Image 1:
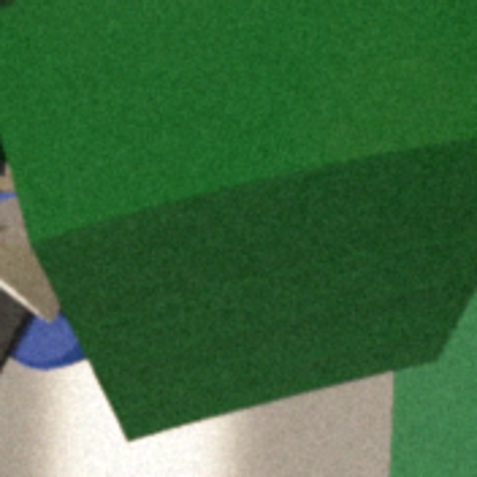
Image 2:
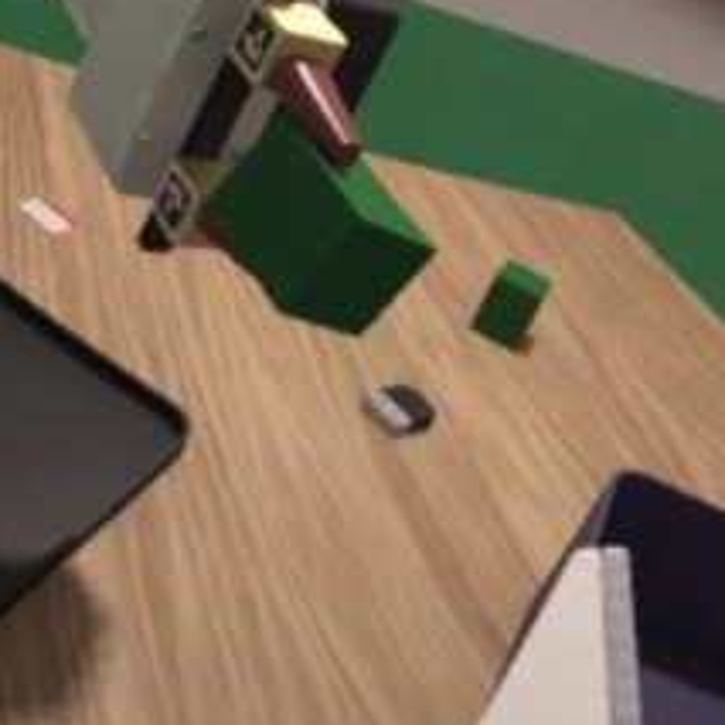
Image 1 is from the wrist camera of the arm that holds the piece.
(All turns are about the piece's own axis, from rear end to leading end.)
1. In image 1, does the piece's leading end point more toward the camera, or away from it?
Away

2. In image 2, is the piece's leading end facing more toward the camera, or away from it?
Toward

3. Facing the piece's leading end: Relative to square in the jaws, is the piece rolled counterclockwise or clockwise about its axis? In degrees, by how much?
15.2° clockwise

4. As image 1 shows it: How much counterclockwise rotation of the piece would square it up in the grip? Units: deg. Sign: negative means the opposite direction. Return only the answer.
-15.2
